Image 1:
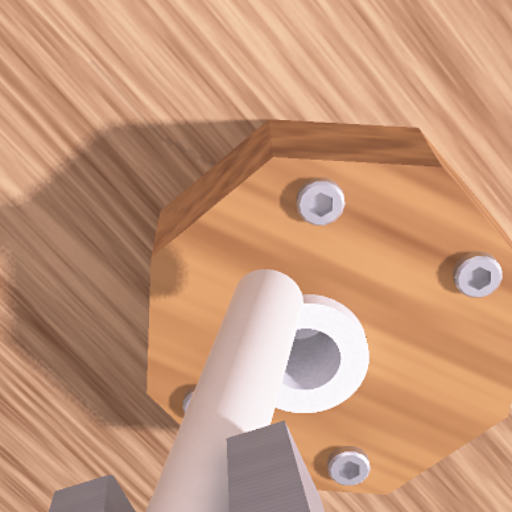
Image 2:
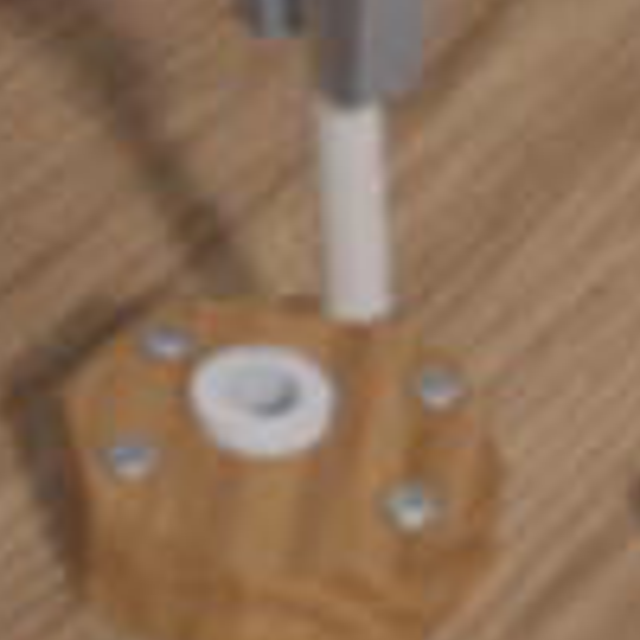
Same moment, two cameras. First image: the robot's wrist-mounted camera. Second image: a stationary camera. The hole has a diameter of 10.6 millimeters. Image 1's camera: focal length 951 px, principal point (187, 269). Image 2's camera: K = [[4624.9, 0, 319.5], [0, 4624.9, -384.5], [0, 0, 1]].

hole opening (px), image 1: (305, 359)
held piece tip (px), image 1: (268, 299)
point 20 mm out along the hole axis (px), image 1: (314, 438)
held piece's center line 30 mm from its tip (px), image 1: (219, 443)
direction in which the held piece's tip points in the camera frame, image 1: [0.25, -0.49, 0.83]
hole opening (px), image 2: (261, 391)
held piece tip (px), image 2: (354, 304)
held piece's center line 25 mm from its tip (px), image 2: (345, 137)
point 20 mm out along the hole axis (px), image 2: (275, 272)
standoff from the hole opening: 8 mm
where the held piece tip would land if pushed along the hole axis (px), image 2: (348, 352)
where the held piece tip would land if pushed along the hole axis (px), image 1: (266, 273)

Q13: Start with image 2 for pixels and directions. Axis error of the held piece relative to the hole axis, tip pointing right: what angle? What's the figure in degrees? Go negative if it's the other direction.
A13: +9

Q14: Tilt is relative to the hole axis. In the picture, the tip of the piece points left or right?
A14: right

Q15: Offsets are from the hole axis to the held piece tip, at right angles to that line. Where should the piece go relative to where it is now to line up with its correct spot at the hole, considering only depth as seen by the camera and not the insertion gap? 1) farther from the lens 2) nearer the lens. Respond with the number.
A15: 2

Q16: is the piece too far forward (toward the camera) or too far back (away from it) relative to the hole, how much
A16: too far back, 11 mm

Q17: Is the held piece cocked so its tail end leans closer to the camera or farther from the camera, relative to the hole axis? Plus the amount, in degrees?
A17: farther, 9°

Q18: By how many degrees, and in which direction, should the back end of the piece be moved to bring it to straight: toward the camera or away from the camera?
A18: 9°, toward the camera

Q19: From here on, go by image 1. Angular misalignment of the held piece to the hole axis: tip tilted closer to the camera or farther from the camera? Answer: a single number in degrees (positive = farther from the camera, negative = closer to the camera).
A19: -4

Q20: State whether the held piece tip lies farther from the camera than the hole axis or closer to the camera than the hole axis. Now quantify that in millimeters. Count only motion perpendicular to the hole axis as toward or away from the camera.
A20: closer, 15 mm

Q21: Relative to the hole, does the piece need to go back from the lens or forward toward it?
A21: Back from the lens, 15 mm.
